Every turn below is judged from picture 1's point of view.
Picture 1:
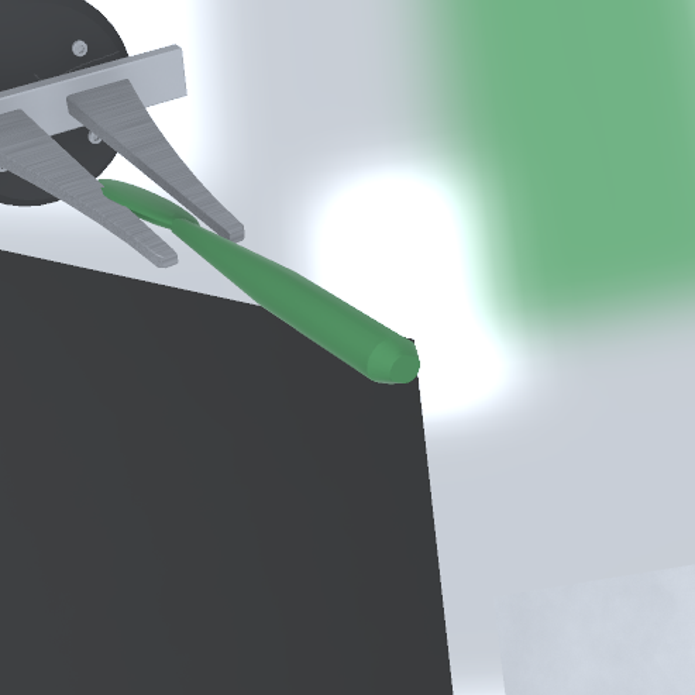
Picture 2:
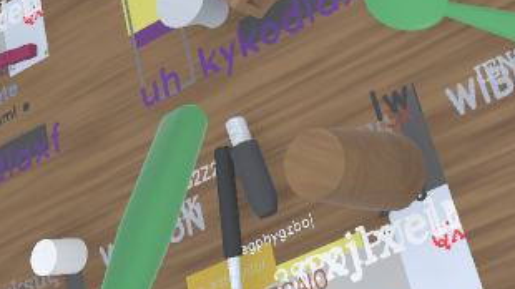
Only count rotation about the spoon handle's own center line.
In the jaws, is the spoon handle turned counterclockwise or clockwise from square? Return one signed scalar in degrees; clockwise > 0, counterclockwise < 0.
30
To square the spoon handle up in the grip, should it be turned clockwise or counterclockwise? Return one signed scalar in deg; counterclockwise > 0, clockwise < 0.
30
